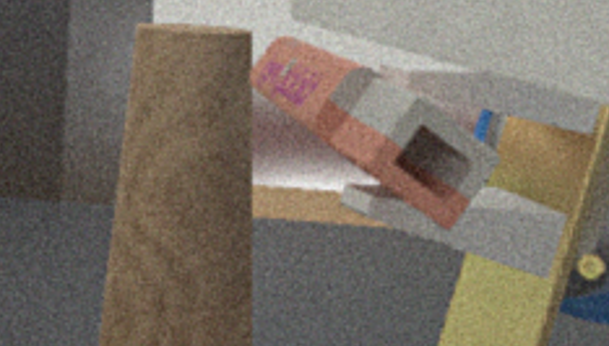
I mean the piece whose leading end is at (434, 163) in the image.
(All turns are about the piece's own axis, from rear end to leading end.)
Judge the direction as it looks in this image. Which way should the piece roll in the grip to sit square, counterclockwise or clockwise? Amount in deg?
21° counterclockwise
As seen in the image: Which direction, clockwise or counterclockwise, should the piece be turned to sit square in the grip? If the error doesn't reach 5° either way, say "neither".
Counterclockwise
